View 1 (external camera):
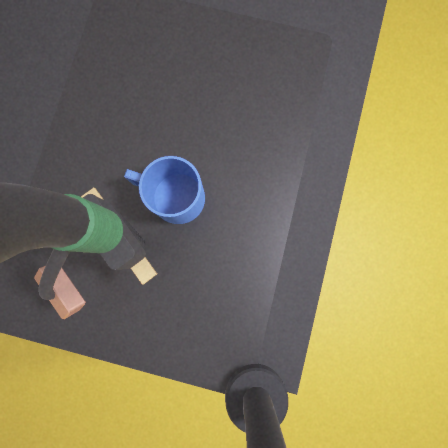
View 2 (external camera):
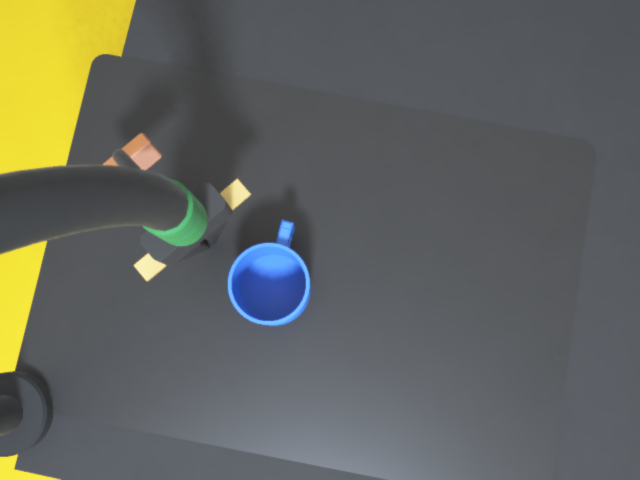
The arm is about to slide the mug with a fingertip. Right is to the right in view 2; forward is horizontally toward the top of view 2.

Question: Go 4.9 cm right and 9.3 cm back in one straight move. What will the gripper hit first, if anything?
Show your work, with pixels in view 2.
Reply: Path of the gripper's tip: (210, 243) to (252, 326)
Height above the table: 0.7 cm to 0.7 cm
After 3.4 cm, a finger hits the mug at (237, 258).
Answer: The mug
